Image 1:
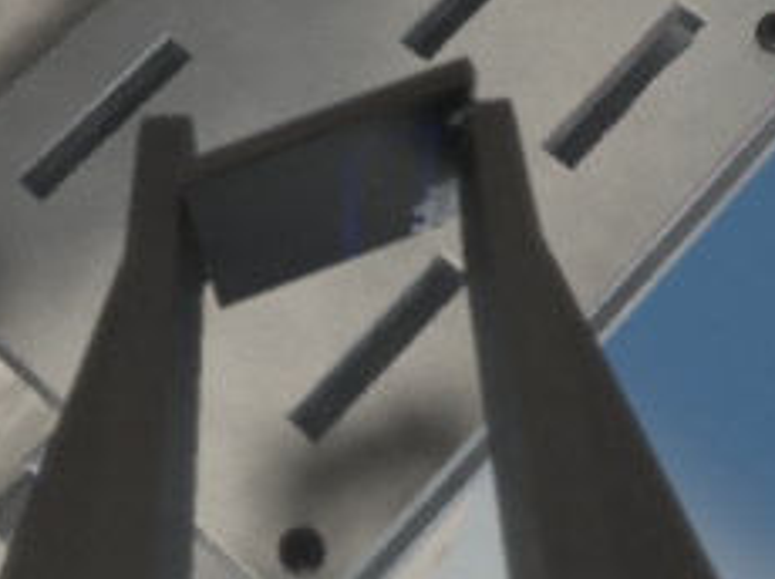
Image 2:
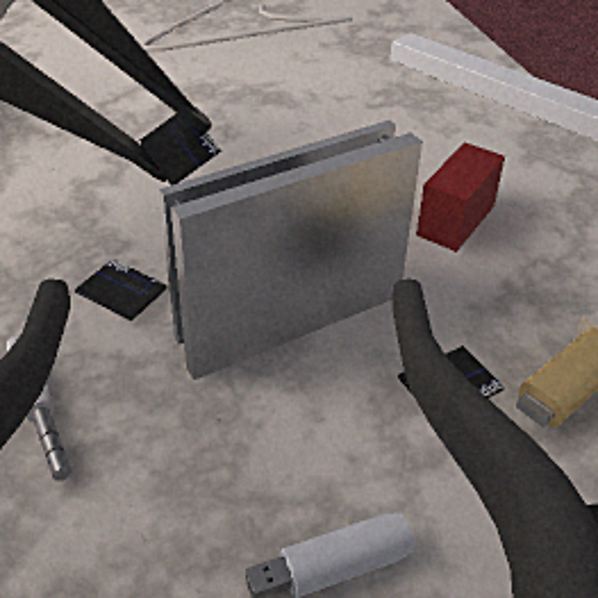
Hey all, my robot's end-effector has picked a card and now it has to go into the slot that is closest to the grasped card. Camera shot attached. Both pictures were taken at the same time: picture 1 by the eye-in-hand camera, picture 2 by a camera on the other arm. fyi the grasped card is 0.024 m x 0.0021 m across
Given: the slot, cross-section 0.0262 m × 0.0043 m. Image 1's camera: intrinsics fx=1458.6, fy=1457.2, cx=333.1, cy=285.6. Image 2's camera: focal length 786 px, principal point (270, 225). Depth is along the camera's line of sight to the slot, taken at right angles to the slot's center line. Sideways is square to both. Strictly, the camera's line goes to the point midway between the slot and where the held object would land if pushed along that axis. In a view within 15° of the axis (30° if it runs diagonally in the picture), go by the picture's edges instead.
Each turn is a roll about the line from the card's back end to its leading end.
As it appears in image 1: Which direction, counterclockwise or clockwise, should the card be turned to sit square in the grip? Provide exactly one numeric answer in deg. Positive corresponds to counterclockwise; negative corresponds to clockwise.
-19
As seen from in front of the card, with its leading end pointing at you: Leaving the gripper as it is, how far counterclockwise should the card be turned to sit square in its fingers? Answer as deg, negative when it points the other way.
19
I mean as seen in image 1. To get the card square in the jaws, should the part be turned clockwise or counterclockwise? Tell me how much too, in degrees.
clockwise, 19°
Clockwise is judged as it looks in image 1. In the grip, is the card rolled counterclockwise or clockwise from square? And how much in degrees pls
counterclockwise, 19°
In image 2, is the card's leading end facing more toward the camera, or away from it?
toward
